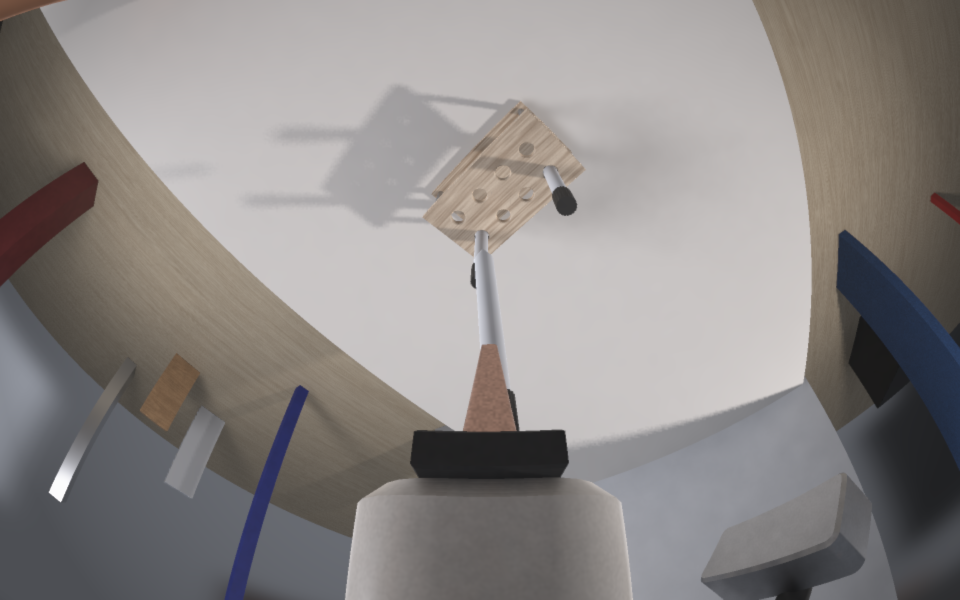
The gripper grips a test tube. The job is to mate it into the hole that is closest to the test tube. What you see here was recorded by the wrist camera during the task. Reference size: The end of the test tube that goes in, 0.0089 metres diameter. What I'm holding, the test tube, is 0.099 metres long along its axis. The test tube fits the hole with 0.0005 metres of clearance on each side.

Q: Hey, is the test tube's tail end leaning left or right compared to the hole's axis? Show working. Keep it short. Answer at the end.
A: Tip at (483, 251)
50 mm back along its center line: (490, 322)
If it were straight, that would be at (481, 318)
The difference has a component of 9.5 px right
At about 2.64 px/mm, that's 9.5 / 2.64 = 3.6 mm
Its tail end leans asin(3.6 / 50) = 4° that way, so its tip points left
So: right

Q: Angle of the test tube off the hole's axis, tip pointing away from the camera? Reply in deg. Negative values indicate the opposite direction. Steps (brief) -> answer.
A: If it were straight, the test tube would be seen about 31° from end-on
It's seen about 33° from end-on
Its tail end leans 33 - 31 = 2° away from the camera, so its tip points towards the camera
So: -2
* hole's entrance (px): (479, 195)
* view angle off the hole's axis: 22 deg
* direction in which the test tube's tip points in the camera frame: [-0.05, -0.64, 0.77]
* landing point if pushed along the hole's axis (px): (484, 197)
